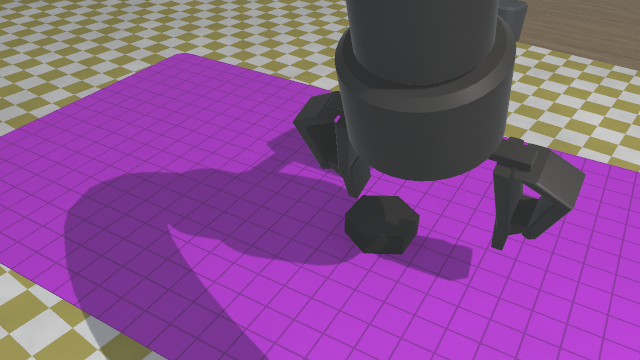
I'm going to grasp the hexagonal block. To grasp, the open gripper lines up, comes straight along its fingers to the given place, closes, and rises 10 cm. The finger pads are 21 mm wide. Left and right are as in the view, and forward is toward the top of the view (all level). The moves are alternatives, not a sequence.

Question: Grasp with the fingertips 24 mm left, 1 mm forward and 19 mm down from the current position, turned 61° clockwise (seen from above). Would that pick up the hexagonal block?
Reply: Yes.

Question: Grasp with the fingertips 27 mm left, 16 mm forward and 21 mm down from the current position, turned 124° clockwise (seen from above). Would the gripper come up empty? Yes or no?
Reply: No

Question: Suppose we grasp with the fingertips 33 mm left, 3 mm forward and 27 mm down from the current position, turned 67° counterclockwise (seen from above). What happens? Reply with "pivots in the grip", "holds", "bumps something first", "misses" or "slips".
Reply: holds

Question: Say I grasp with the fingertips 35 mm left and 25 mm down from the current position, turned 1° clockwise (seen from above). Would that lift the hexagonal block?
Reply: Yes.

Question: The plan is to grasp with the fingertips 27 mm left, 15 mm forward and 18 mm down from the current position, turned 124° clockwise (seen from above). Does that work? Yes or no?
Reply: Yes

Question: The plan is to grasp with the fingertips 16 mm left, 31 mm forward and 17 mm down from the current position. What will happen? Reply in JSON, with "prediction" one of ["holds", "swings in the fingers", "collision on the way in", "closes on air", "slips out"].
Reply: {"prediction": "holds"}

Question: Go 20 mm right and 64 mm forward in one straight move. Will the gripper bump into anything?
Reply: No

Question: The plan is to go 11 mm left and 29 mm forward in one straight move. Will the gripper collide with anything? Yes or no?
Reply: No
